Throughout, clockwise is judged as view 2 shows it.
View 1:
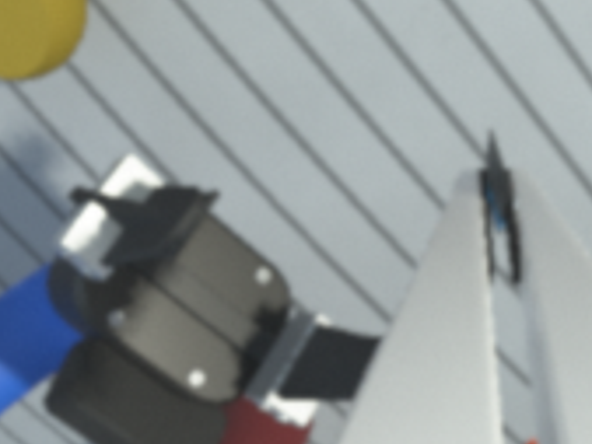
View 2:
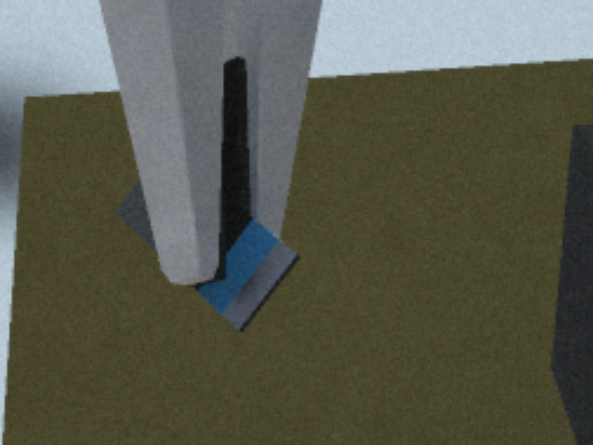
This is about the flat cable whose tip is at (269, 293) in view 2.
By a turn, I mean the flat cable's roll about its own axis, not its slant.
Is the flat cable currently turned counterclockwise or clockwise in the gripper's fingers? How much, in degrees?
Clockwise, 16°
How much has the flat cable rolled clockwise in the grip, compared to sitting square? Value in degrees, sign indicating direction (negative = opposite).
16
